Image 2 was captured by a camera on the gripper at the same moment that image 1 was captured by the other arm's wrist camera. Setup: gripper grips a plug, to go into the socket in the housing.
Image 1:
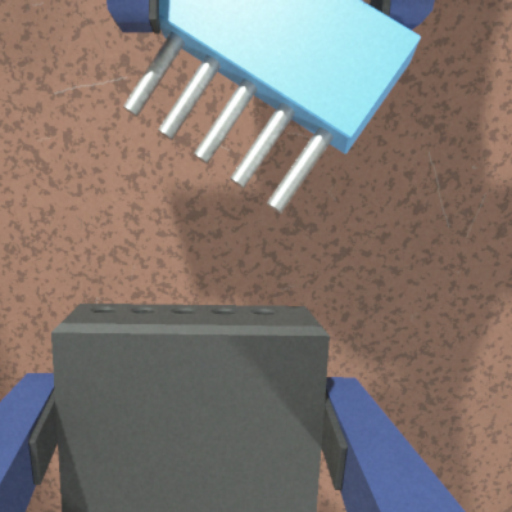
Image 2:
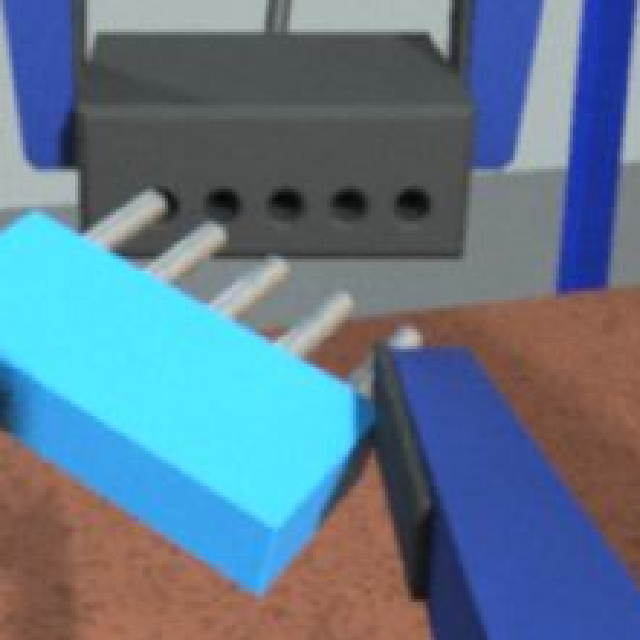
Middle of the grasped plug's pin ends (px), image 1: (200, 159)
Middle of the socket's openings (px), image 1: (184, 310)
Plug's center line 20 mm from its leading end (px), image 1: (265, 61)
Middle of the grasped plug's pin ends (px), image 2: (275, 269)
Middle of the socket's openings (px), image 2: (285, 208)
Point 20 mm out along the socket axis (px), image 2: (296, 270)
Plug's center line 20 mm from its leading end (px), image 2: (168, 360)
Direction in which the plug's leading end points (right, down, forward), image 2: [0.57, -0.45, 0.69]
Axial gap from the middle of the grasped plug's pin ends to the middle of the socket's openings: 28.7 mm
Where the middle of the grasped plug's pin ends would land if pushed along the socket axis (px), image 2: (262, 178)
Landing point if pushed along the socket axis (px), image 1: (198, 315)
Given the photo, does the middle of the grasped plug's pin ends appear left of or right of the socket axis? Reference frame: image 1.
Right
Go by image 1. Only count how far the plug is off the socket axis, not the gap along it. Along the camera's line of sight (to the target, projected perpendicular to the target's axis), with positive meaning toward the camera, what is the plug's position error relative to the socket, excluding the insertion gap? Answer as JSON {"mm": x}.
{"mm": 4.0}
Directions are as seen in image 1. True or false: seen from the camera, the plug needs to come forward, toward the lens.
False
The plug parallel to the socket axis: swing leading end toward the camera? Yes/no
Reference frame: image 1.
No
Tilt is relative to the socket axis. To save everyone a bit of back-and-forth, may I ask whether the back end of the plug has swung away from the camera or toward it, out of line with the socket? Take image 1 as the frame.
Away
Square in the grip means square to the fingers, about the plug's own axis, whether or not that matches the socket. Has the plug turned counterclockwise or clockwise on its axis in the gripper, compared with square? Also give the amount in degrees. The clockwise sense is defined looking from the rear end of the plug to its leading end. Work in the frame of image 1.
Clockwise, 11°
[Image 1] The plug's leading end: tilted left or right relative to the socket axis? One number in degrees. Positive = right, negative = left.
-34
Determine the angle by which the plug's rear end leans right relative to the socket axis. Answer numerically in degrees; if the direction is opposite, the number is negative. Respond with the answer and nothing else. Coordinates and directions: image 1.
34
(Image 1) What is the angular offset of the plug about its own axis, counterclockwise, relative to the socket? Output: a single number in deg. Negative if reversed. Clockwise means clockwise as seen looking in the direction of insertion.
-13
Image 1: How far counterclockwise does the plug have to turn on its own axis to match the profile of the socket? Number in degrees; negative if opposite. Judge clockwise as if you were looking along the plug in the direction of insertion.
13
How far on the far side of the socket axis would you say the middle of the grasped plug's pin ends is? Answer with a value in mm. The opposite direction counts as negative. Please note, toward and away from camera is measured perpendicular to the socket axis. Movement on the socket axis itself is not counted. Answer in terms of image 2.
-4.4
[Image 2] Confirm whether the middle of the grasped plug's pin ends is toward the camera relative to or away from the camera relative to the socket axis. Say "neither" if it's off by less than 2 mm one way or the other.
Toward
